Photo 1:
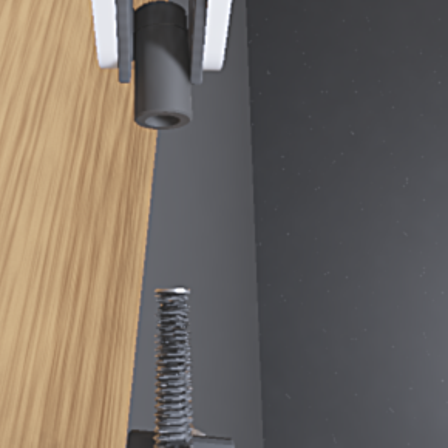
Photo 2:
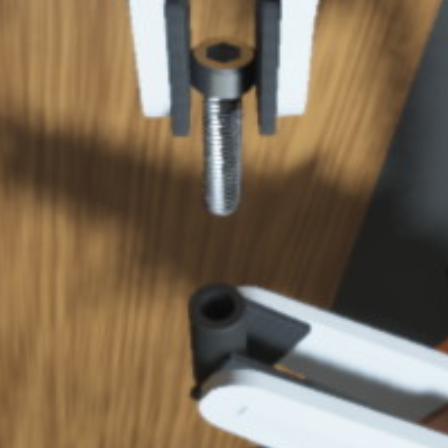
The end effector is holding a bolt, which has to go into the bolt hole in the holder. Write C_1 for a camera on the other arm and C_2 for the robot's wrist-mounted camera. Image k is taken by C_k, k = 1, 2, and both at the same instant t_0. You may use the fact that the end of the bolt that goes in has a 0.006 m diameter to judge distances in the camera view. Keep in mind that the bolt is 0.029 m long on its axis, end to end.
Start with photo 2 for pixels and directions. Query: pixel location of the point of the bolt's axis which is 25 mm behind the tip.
(223, 76)
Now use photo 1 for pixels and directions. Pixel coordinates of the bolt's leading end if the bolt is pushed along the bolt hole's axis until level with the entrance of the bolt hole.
(166, 119)
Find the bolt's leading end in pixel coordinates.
(172, 289)
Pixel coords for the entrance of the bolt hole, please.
(162, 121)
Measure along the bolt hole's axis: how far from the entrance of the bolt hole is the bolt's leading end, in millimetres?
29.8 mm
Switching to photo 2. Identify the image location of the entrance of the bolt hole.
(217, 305)
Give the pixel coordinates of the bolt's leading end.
(220, 202)
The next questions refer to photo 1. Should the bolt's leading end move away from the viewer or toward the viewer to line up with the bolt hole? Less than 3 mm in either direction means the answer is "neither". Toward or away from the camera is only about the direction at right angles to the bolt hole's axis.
neither
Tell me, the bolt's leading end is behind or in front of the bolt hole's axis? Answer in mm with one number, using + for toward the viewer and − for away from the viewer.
1.1
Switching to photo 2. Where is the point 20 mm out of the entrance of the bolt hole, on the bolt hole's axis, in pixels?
(215, 237)
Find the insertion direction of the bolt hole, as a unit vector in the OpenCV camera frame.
[0.03, 0.75, 0.66]
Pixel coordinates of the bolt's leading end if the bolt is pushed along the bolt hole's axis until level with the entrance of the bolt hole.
(222, 309)
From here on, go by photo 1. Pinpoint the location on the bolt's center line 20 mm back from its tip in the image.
(173, 437)
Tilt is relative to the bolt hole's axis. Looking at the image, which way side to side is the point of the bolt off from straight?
Right
